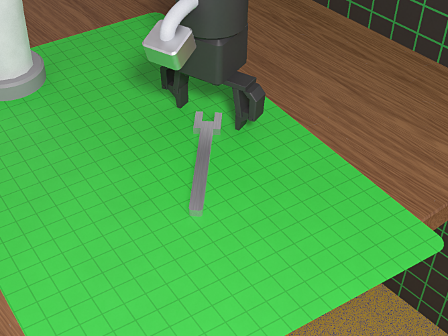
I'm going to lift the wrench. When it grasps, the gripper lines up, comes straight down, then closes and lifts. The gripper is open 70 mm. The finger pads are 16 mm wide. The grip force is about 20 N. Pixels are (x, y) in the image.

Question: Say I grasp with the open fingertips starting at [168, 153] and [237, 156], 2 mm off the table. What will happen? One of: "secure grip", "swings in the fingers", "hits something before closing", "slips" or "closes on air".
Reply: secure grip
